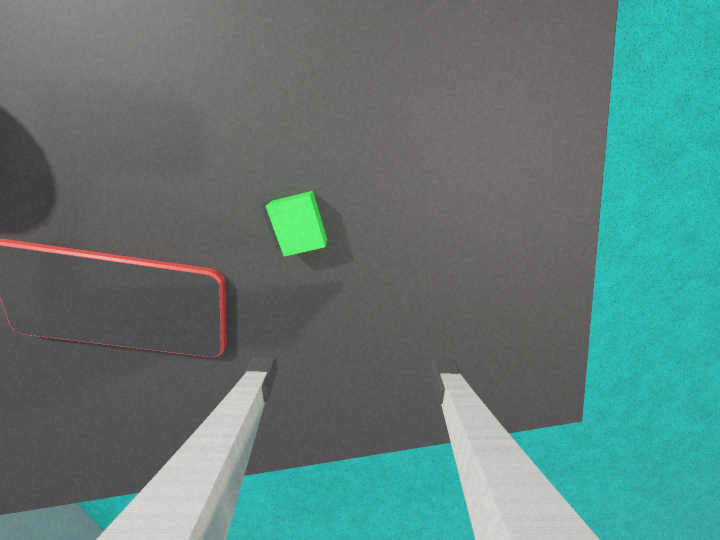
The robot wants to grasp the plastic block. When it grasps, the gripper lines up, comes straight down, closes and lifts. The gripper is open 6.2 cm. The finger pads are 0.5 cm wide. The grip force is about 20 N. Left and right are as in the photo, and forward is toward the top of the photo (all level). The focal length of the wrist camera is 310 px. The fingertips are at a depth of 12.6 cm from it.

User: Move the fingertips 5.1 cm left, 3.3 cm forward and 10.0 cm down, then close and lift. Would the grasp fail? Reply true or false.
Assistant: false

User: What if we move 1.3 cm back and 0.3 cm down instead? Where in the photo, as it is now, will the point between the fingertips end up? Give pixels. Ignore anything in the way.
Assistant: (354, 383)

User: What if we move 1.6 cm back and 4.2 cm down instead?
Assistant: (355, 335)

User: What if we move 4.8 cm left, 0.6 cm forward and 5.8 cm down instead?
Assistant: (270, 287)

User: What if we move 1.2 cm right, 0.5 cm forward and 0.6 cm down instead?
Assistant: (383, 345)

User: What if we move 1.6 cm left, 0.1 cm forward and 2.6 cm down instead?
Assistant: (322, 326)

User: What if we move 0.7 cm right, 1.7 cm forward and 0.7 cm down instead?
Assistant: (372, 319)

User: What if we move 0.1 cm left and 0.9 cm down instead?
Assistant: (351, 351)

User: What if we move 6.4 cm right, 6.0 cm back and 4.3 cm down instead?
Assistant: (460, 392)
